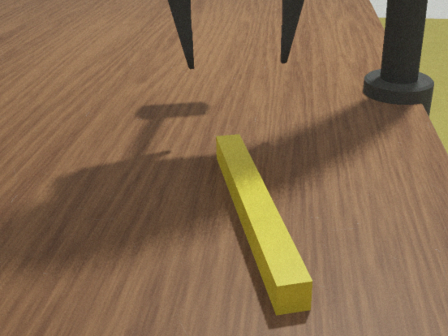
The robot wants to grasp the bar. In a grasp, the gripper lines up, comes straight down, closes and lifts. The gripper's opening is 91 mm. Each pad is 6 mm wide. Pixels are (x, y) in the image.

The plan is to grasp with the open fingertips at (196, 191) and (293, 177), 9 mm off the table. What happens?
It's held firmly, and lifts cleanly.
